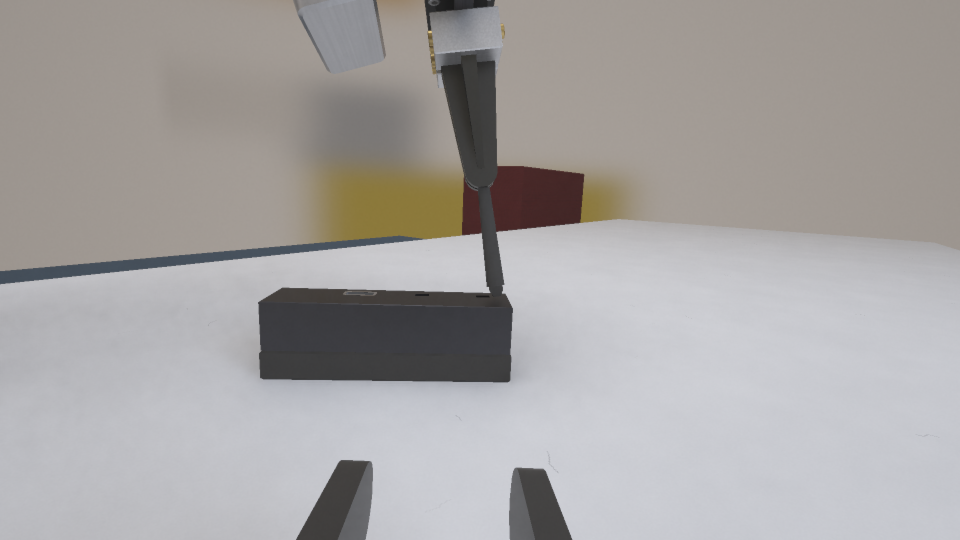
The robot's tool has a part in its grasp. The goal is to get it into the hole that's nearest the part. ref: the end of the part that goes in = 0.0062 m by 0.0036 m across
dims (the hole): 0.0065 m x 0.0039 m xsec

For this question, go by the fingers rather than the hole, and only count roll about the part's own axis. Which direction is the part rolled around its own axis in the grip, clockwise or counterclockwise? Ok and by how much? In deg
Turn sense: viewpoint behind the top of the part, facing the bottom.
Unclear from this view: somewhere between 20.0° clockwise and 16.0° counterclockwise. A closer look or another angle would help.

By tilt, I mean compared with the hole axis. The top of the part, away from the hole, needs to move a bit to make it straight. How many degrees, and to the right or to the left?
9.7° to the right
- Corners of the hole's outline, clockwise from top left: [475, 295], [489, 295], [489, 297], [476, 297]
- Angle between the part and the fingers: 0.0°
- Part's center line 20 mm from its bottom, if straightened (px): [499, 253]
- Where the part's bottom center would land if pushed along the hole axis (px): [496, 299]
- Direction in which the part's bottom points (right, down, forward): [0.12, 0.99, 0.04]

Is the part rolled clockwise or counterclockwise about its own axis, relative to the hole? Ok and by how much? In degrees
Can't tell exactly from this view: probably between 12.0° clockwise and 23.0° counterclockwise. A closer look or another angle would help.

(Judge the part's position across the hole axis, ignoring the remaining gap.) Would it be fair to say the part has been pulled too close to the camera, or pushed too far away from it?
pulled
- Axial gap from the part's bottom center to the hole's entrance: 2 mm
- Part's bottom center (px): [496, 296]
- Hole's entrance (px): [482, 296]

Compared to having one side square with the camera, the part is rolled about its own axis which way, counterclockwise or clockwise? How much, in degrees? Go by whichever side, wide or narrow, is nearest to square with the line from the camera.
Can't tell exactly from this view: probably between 19.0° clockwise and 16.0° counterclockwise. I'd look again from closer, or from another side.
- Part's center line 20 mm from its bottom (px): [491, 253]
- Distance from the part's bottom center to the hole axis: 8 mm
